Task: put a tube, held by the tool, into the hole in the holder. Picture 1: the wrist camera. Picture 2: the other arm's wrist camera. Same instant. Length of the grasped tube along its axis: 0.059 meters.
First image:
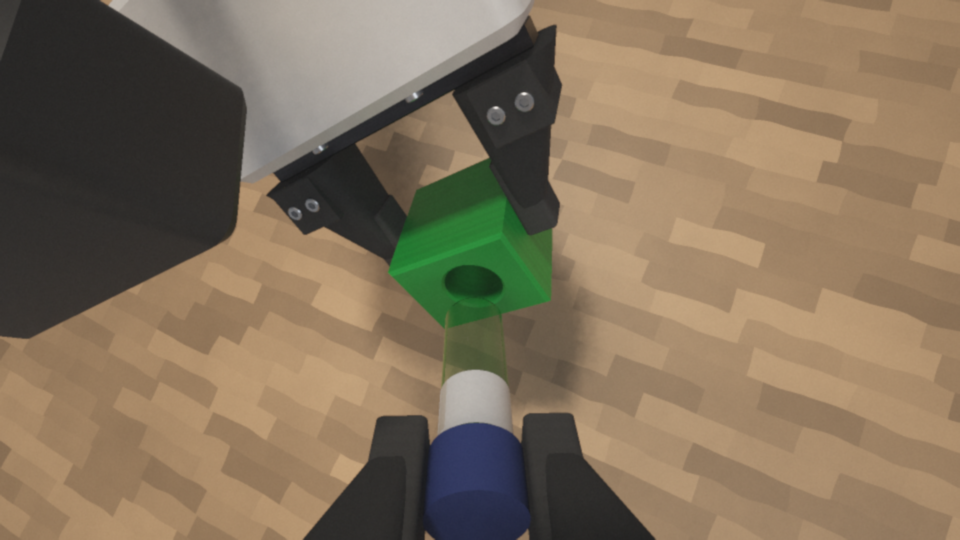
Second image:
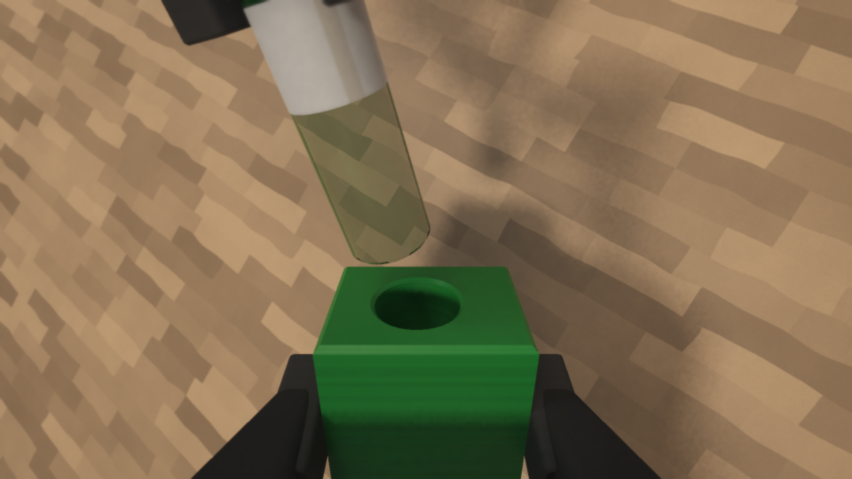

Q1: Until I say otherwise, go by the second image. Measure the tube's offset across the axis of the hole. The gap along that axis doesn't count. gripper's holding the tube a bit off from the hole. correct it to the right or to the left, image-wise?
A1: to the right
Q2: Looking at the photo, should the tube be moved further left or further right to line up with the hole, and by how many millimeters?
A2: Further right, 5 mm
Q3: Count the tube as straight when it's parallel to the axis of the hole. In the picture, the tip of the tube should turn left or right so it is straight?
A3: left
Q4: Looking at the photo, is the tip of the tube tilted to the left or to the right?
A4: To the right.
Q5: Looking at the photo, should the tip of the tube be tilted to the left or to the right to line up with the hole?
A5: To the left.
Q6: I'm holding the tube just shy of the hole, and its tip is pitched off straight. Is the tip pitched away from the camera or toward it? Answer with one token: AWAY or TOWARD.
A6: AWAY
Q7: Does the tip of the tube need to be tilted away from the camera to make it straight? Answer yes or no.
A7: no
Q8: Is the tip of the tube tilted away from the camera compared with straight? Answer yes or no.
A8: yes
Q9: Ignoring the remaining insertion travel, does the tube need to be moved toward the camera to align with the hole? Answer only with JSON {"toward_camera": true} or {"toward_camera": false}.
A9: {"toward_camera": false}
